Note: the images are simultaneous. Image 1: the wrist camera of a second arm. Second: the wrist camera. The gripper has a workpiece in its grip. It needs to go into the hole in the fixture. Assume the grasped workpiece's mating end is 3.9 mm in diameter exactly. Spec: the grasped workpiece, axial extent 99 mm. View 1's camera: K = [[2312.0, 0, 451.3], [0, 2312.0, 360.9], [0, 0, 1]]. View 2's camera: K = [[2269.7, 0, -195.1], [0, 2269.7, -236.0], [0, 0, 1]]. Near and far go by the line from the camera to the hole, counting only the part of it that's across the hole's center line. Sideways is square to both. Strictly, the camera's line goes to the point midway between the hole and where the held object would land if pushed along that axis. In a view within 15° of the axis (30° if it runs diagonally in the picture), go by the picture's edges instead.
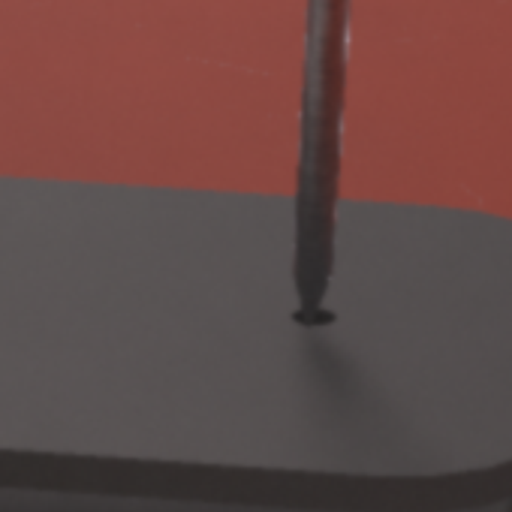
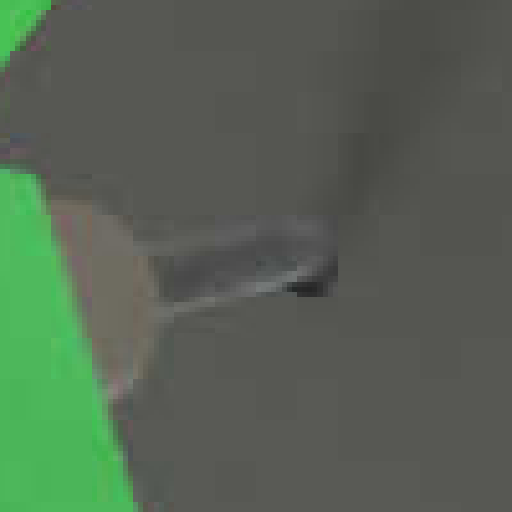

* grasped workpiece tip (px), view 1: x=308, y=326
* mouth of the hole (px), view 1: x=313, y=316
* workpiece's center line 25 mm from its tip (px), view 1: x=324, y=78
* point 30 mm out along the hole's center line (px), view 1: x=321, y=9
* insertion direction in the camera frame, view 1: [-0.05, 0.91, 0.40]
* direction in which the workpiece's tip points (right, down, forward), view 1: [-0.08, 0.87, 0.48]
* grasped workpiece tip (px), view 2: x=332, y=238
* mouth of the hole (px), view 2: x=306, y=265
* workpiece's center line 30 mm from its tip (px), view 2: x=141, y=285
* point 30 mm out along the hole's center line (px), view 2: x=100, y=366
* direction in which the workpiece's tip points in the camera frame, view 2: [0.54, 0.09, 0.84]
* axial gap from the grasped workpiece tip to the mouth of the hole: 0.2 mm
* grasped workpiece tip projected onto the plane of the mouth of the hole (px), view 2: x=333, y=238
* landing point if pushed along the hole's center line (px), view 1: x=308, y=327
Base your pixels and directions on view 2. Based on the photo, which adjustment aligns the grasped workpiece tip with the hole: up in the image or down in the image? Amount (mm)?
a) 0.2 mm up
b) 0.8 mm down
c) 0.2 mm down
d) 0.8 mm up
b
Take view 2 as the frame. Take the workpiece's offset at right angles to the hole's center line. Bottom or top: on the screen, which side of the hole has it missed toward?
top
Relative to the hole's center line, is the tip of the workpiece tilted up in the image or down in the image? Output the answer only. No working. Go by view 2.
down
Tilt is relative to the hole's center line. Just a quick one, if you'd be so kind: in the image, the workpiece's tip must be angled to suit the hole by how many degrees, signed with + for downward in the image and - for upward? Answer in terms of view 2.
-4°
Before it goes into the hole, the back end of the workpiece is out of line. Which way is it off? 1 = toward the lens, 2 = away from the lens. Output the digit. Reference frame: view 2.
1
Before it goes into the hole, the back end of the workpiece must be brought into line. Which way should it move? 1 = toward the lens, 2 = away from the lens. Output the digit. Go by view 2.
2
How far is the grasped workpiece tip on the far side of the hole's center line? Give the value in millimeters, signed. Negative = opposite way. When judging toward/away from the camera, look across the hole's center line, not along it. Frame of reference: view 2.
-2.7
